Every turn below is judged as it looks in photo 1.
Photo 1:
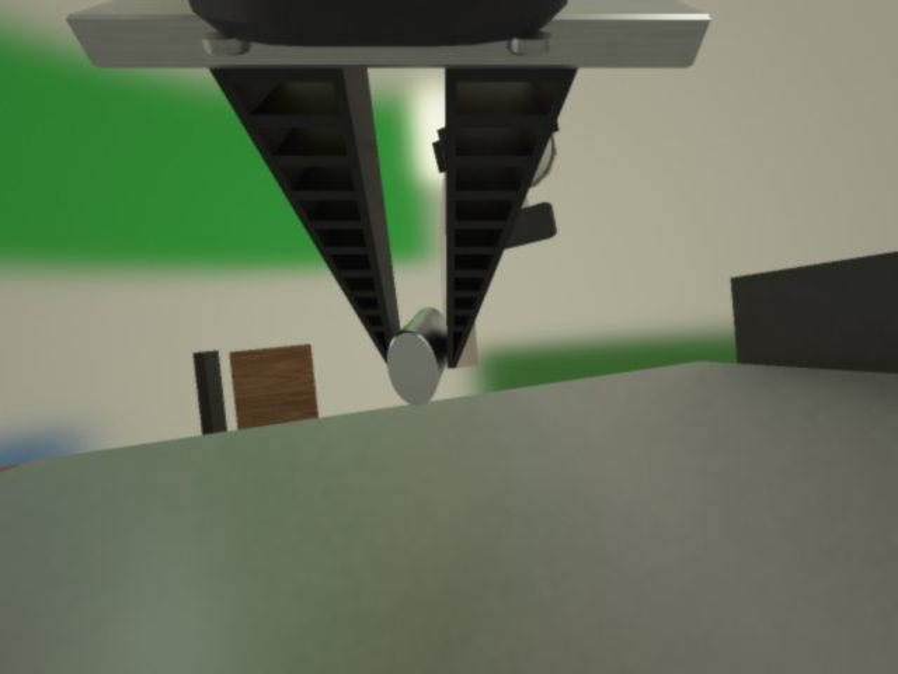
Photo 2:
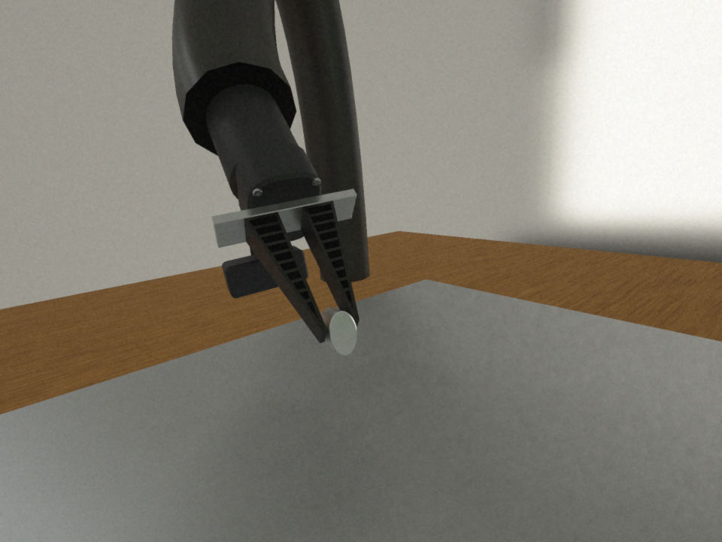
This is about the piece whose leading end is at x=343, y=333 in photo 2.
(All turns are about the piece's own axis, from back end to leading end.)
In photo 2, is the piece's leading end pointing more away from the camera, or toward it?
Toward

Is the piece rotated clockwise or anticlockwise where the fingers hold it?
Anticlockwise

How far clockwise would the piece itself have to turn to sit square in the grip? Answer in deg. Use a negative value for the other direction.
8

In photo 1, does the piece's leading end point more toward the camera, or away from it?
Away
